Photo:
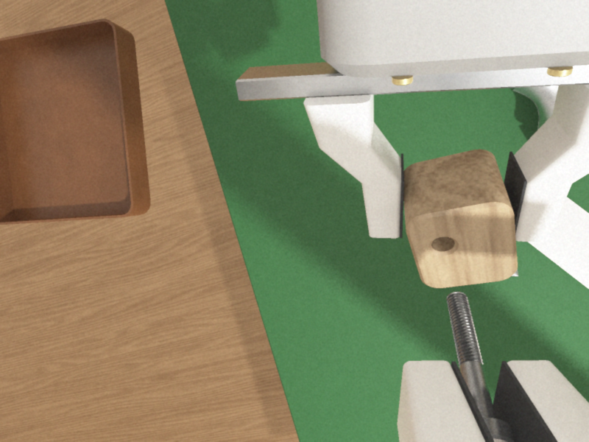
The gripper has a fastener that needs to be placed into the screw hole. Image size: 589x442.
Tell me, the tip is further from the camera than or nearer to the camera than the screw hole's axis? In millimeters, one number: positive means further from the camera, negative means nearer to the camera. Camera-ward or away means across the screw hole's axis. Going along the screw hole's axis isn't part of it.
-2.8

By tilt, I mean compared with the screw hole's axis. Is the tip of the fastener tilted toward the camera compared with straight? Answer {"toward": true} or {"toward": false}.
{"toward": false}

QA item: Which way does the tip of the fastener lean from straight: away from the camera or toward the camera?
The tip leans 3° away from the camera.

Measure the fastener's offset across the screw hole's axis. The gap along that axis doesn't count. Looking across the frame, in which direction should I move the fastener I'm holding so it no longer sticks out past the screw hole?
To the left.

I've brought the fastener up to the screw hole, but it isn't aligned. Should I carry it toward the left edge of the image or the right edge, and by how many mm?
The left edge, 1.2 mm

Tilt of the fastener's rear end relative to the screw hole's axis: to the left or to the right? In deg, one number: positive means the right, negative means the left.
2

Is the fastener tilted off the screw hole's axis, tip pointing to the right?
No

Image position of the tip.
(456,297)

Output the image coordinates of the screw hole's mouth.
(443,246)

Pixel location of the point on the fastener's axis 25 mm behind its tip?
(477,394)

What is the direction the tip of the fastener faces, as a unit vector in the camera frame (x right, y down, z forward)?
[0.11, -0.66, 0.74]

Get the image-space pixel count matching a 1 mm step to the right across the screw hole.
3.7

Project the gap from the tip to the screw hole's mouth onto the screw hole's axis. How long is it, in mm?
19.5 mm

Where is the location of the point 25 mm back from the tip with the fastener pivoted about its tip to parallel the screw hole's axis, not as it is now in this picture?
(473,398)

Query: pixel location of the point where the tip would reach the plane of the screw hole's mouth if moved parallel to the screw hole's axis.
(446,239)
